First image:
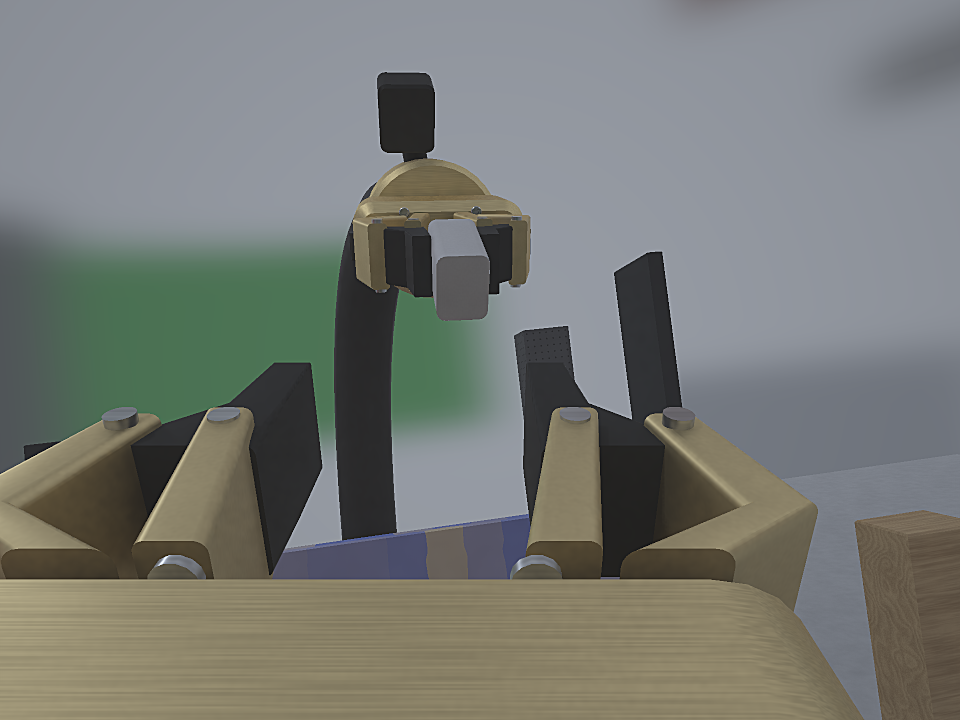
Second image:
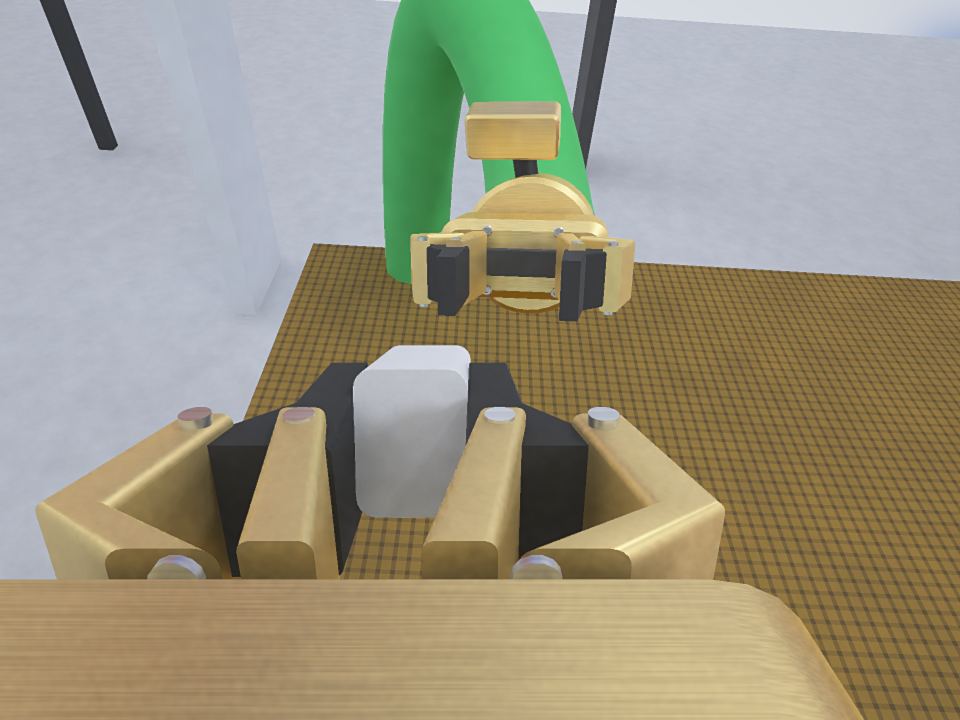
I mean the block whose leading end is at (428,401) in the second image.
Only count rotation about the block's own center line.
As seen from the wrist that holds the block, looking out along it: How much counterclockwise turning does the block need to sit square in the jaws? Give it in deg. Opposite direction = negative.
0

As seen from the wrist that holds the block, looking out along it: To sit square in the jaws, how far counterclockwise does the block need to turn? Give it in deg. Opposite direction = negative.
0

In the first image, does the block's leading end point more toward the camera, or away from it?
toward
